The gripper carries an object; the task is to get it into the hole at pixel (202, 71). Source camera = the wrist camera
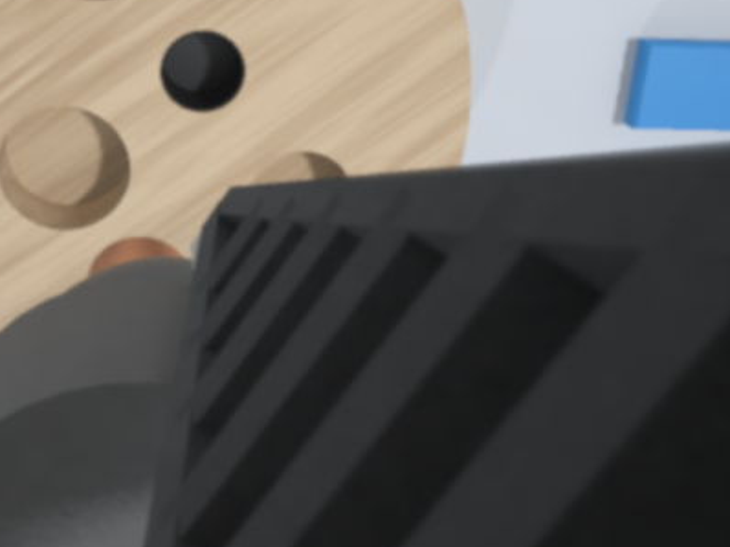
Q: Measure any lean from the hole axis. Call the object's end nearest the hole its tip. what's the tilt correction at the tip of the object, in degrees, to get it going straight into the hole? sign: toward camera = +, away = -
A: +2°
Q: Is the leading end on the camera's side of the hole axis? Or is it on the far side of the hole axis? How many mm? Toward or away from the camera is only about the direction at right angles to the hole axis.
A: Far side, 7.5 mm
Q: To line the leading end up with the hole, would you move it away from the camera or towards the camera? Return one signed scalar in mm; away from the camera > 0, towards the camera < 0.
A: -7.5
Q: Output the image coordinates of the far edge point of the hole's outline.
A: (205, 110)
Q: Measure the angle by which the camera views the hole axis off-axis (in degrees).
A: 16°
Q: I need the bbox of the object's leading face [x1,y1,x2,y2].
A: [89, 236, 190, 328]
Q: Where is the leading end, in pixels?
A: (139, 283)
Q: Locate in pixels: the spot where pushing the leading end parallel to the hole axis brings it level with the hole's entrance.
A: (143, 117)
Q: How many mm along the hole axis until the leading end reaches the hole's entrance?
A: 57.9 mm
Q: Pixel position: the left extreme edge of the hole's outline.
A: (162, 74)
